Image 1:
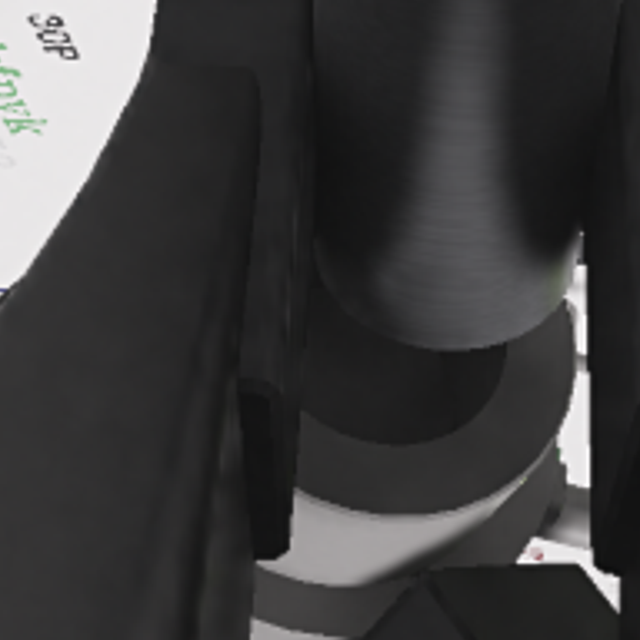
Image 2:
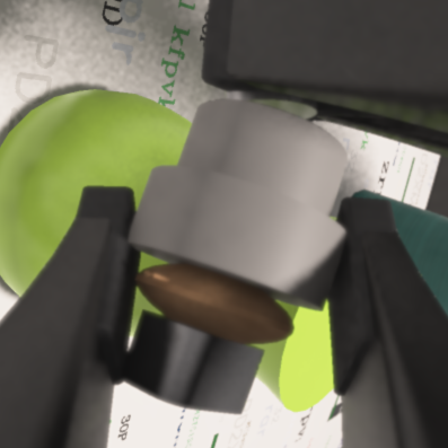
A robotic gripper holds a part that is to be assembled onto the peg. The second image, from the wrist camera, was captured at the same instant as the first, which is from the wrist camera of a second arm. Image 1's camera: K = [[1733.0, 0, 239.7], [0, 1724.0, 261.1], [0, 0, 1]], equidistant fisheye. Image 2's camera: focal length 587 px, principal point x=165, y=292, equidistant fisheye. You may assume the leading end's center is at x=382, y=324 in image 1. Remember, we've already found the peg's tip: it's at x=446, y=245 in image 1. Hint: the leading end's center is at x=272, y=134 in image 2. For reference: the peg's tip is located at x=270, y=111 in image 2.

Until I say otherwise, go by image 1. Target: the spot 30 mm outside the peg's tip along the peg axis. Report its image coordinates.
x=422, y=496
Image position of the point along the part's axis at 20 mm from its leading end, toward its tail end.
x=311, y=440
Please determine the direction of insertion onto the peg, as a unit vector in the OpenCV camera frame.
[-0.03, -0.65, -0.76]
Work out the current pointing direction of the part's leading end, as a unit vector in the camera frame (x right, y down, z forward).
[0.20, -0.47, -0.86]
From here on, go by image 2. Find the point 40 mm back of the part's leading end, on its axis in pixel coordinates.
x=197, y=354
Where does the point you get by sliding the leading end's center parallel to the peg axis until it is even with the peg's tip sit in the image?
x=272, y=105
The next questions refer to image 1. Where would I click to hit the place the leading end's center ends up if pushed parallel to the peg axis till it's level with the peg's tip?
x=385, y=272
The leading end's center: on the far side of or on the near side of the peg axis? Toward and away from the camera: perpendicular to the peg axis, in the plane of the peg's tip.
Near side
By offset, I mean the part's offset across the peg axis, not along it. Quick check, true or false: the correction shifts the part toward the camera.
False
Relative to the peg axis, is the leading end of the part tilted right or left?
Right
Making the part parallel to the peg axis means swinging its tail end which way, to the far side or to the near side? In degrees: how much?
Near side, 10°
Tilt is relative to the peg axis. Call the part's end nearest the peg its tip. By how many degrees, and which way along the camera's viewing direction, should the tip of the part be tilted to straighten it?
10° away from the camera
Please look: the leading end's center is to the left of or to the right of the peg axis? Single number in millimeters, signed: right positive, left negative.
-3.7
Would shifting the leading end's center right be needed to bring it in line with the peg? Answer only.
Yes
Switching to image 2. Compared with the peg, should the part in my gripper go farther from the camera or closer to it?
It should go farther from the camera.
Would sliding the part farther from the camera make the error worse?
No
